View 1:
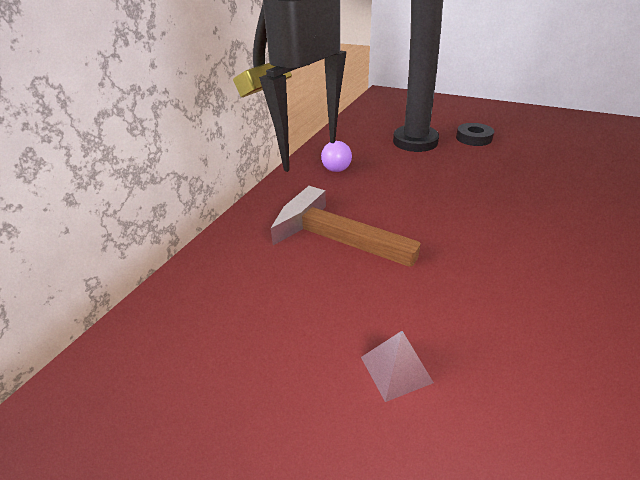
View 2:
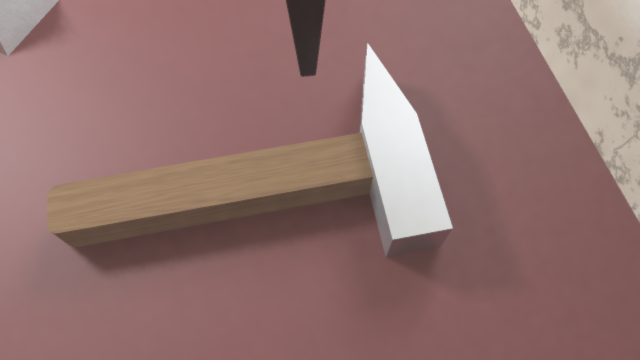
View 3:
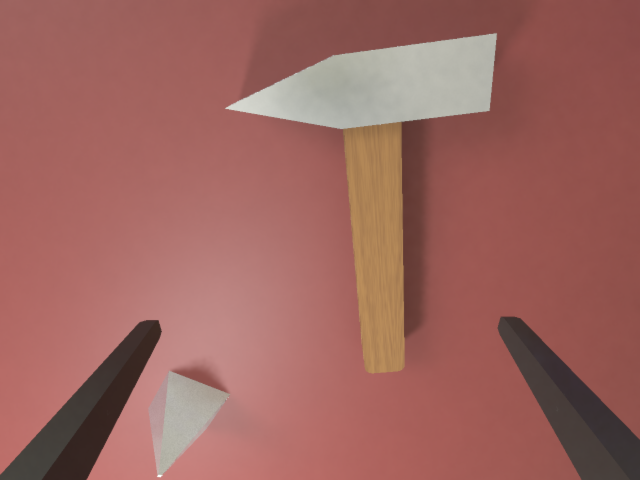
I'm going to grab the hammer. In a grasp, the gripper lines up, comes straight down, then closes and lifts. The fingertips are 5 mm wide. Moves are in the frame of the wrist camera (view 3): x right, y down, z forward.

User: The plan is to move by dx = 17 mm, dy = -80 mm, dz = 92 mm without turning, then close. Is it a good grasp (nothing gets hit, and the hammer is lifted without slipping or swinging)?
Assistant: Yes.

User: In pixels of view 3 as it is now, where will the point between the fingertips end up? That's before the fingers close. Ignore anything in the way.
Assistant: (356, 128)

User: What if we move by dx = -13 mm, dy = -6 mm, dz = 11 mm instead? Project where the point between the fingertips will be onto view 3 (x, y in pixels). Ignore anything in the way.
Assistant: (283, 294)

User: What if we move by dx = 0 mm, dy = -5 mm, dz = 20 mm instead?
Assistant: (326, 294)

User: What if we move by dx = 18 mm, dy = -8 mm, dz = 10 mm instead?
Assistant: (389, 286)

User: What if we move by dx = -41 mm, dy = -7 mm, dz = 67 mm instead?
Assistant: (233, 272)
